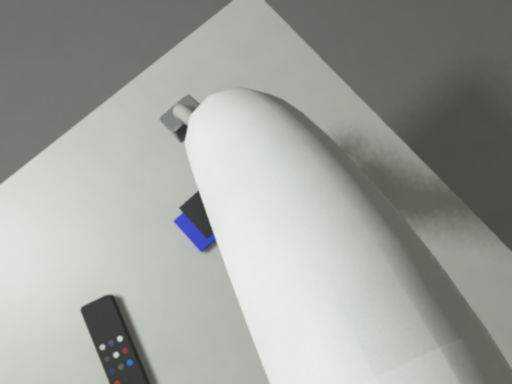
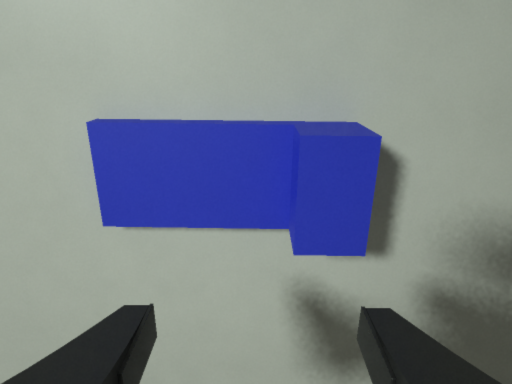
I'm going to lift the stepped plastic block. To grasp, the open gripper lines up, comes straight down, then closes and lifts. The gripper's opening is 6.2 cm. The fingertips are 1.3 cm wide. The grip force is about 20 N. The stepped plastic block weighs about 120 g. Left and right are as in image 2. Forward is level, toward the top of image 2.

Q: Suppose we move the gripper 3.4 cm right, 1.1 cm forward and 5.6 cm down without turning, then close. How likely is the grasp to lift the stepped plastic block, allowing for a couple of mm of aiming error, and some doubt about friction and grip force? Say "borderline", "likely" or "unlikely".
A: borderline

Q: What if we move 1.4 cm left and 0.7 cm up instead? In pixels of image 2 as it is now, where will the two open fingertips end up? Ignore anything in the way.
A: (99, 337) and (316, 340)

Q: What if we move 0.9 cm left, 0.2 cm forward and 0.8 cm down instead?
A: (136, 298) and (325, 300)
